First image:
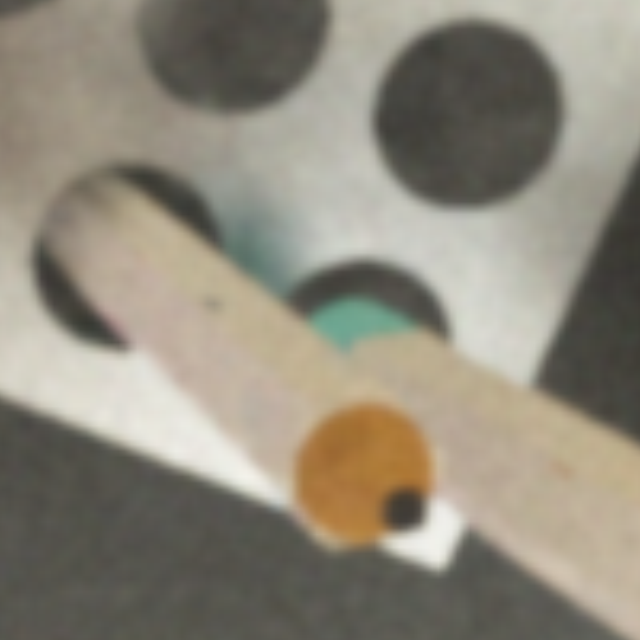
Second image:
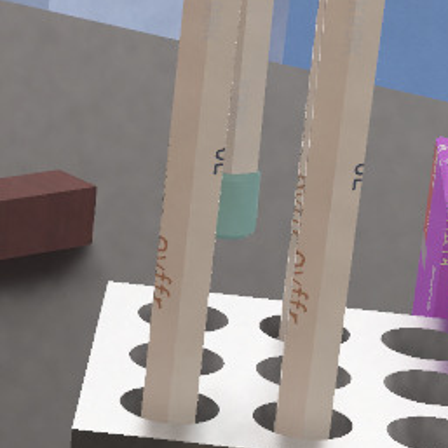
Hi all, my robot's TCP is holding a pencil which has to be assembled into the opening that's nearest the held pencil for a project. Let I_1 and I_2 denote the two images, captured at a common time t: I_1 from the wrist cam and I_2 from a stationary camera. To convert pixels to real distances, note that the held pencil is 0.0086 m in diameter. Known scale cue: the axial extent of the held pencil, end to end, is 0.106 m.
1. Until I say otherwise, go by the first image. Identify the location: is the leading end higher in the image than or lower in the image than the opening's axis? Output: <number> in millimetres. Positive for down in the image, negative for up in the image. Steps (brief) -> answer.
Leading end at (348, 362), opening at (359, 352)
Gap along the axis ≈ 14.2 mm
Pushed straight in, it lands at (297, 322)
Its miss has a component of 30.0 px up in the image
Scale that way ≈ 13.58 px/mm
Offset = 30.0 / 13.58 = 2.2 mm
Answer: -2.2

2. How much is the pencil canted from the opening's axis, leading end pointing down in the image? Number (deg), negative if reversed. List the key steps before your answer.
Leading end at (348, 362)
30 mm back along its center line: (494, 453)
If it were straight, that would be at (479, 465)
The difference has a component of 12.2 px up in the image
At about 16.65 px/mm, that's 12.2 / 16.65 = 0.7 mm
Its tail end leans asin(0.7 / 30) = 1° that way, so its leading end points down in the image
Answer: +1
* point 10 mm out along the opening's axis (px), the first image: (396, 380)
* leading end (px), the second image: (226, 232)
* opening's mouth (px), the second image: (183, 316)
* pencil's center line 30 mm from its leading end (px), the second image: (244, 39)
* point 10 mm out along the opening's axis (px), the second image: (189, 254)
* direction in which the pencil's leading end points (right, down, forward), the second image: [-0.06, 0.93, 0.35]
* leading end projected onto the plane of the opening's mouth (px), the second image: (216, 320)

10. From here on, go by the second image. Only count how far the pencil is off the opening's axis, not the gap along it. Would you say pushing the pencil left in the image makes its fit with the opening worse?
No

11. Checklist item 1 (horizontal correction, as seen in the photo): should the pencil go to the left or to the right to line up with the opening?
Left
